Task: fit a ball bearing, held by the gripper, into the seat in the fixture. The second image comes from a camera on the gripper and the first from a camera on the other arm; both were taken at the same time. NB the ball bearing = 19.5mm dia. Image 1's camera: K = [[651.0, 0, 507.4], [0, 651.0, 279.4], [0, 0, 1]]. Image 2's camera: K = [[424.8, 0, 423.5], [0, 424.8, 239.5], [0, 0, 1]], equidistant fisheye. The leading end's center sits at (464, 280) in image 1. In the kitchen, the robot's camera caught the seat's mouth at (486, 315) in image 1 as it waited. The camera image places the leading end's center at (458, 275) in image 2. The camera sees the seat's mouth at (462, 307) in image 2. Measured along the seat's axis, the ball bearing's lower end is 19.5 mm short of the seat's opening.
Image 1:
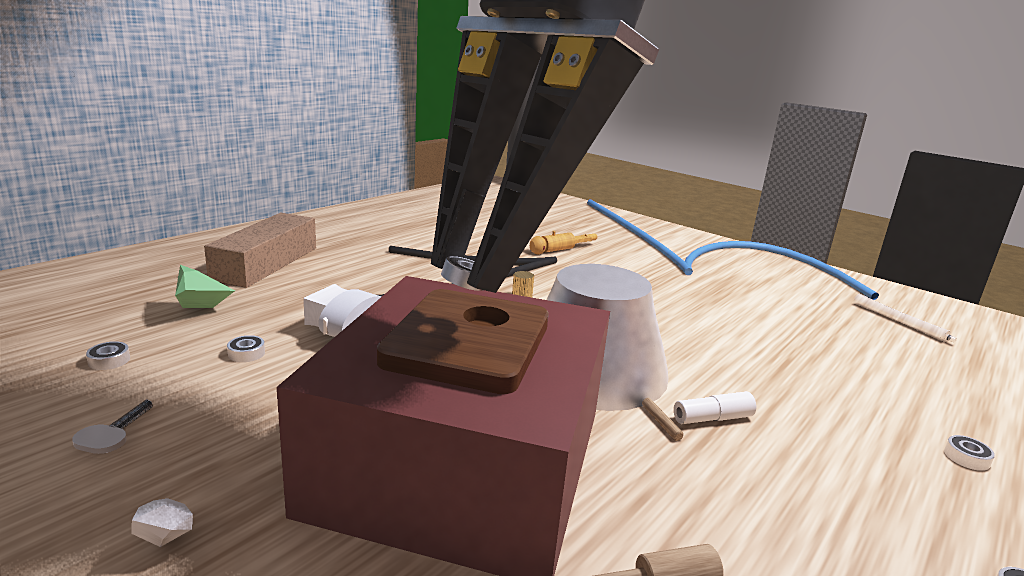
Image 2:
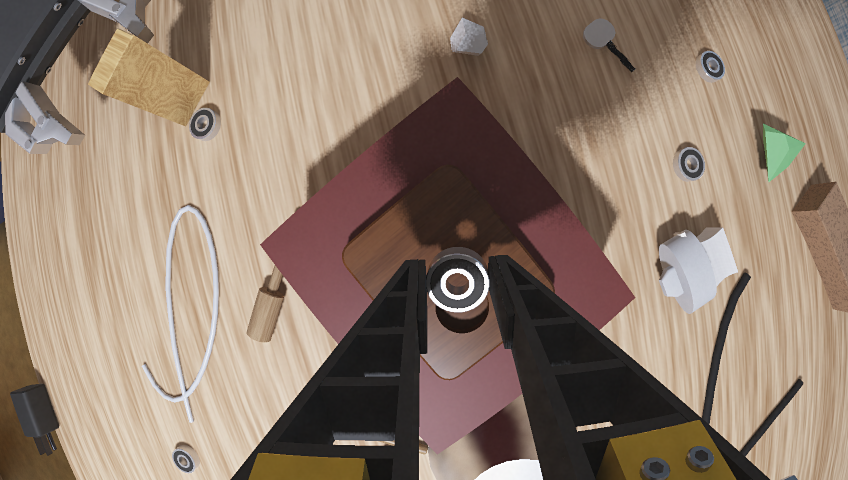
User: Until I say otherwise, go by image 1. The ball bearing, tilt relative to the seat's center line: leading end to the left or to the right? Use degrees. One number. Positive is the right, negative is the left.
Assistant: -15
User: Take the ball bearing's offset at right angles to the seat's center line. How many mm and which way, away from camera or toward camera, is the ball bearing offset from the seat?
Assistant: 9.4 mm toward the camera.
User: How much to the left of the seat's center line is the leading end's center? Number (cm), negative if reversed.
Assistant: 1.00
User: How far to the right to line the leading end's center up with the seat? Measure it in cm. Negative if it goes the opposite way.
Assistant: 1.00
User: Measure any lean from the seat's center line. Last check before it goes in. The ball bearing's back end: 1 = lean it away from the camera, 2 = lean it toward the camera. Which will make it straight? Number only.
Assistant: 2
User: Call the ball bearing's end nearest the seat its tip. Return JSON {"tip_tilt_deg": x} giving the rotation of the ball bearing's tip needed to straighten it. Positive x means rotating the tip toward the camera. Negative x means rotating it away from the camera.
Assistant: {"tip_tilt_deg": -7}
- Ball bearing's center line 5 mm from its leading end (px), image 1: (468, 269)
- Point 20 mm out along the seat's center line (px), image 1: (489, 272)
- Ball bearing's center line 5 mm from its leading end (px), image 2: (457, 282)
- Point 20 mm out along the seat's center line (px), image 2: (464, 318)
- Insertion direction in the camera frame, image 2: [0.05, -0.02, 1.00]
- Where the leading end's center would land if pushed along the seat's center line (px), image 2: (456, 270)
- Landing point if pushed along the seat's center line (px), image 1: (461, 324)
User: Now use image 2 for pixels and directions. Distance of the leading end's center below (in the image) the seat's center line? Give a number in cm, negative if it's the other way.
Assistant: -1.35
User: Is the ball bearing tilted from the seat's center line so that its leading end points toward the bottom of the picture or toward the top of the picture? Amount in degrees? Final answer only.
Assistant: 16° up
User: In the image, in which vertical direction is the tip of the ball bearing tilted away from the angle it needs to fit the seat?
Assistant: Up
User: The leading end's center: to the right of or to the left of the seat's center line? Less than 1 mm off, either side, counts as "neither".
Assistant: Left
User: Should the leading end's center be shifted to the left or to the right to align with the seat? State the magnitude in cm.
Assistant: 0.21 cm right
